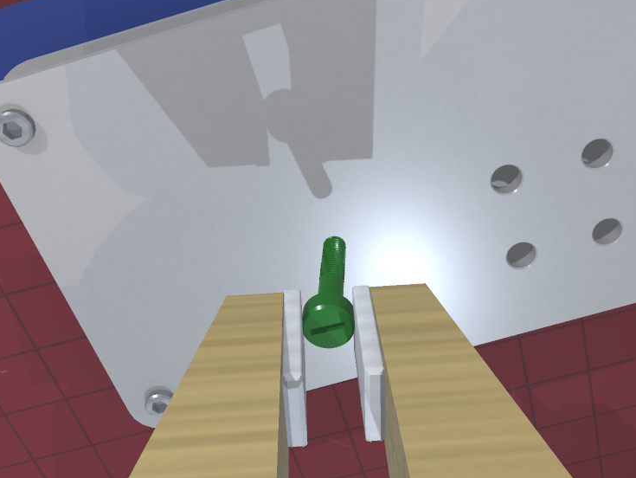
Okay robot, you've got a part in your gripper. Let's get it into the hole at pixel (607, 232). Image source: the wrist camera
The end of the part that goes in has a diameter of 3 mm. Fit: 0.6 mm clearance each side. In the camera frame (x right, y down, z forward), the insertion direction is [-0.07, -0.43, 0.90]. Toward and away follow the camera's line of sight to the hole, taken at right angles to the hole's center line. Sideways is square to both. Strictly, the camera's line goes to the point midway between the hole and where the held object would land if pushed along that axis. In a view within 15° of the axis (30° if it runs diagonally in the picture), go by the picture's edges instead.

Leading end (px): [334, 245]
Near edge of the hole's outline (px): [603, 220]
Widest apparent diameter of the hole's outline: 31 px
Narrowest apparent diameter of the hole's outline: 24 px
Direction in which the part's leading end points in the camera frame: [0.03, -0.43, 0.90]
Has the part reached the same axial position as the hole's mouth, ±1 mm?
No
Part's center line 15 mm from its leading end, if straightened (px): [342, 314]
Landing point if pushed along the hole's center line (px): [331, 219]
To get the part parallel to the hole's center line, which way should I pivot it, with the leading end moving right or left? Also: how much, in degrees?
Left, 5.1 degrees
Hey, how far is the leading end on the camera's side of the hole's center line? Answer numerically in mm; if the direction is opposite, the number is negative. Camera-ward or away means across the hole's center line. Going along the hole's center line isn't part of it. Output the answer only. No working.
21
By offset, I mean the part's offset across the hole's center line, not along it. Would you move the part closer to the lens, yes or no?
No
